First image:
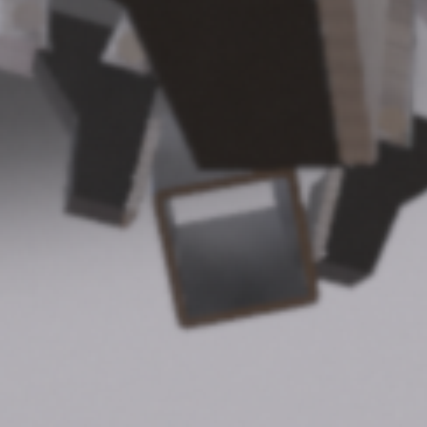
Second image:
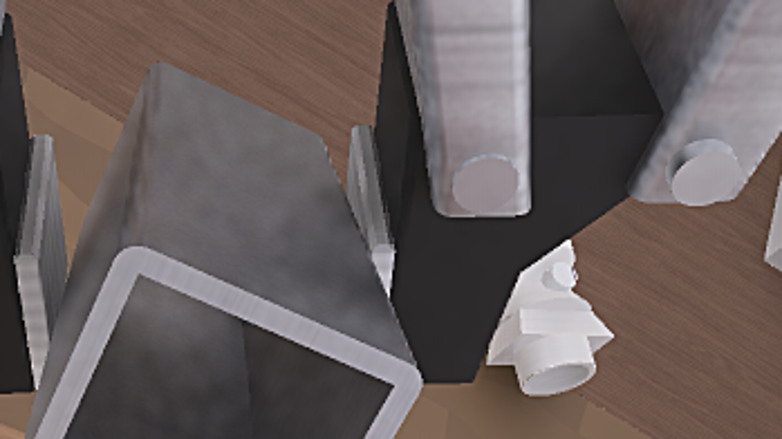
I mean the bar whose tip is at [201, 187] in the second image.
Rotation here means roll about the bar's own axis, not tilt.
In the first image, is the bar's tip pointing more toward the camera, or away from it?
toward

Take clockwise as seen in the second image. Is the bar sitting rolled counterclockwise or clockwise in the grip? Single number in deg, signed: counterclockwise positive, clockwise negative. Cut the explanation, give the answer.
-26

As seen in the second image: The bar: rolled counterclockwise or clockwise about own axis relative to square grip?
clockwise
